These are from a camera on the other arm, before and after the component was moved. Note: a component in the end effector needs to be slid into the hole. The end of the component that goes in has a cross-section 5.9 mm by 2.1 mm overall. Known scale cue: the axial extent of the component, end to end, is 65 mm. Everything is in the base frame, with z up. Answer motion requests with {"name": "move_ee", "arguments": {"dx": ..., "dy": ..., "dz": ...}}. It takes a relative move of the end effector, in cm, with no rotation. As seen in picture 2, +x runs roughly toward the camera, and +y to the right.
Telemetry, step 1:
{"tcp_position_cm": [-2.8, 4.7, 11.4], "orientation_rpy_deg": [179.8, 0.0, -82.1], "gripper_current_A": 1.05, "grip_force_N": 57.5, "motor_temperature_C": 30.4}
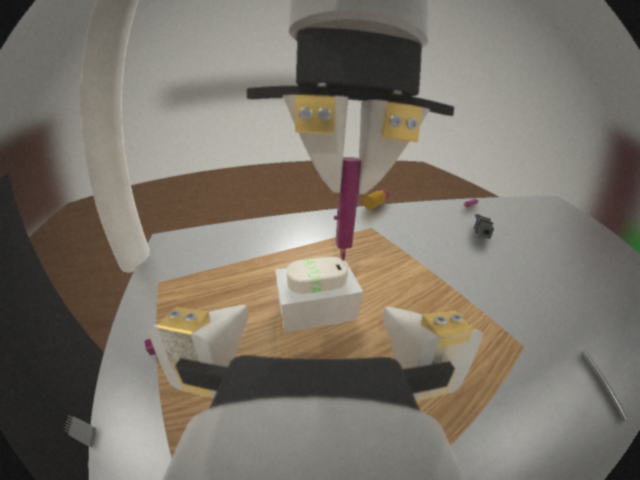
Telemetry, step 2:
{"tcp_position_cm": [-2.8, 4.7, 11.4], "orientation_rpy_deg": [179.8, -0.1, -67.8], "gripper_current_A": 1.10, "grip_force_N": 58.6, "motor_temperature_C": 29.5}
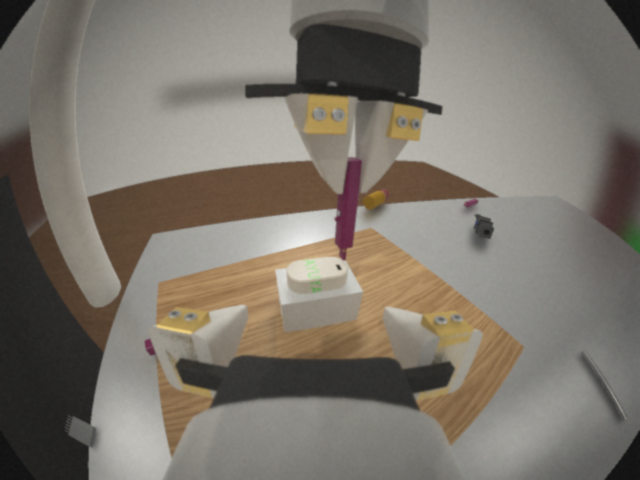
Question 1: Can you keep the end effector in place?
{"name": "move_ee", "arguments": {"dx": 0.0, "dy": 0.0, "dz": 0.0}}
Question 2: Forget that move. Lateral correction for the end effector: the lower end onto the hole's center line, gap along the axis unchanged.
{"name": "move_ee", "arguments": {"dx": -0.4, "dy": -0.2, "dz": 0.0}}
